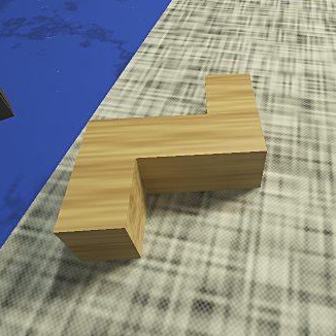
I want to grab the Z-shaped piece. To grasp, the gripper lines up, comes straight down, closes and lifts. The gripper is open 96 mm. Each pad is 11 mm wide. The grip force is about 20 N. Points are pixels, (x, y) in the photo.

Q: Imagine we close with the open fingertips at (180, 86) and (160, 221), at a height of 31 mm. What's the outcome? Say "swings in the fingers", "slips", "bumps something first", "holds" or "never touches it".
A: holds
